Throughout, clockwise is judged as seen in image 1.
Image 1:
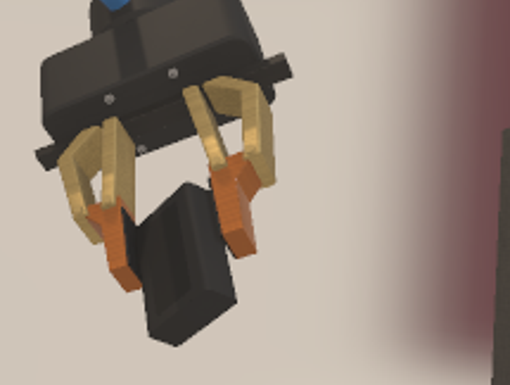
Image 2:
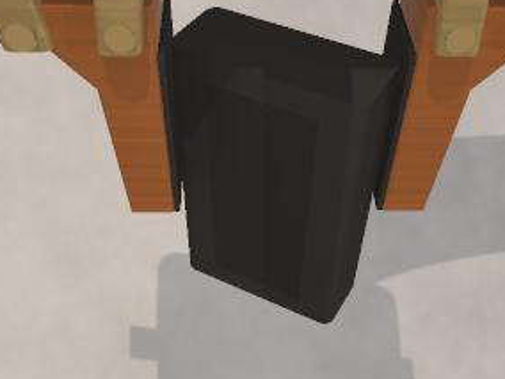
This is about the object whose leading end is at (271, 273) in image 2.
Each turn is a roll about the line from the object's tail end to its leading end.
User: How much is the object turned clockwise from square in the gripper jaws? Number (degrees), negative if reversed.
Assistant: -30

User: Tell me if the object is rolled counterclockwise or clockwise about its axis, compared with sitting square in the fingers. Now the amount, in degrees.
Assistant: 30° counterclockwise
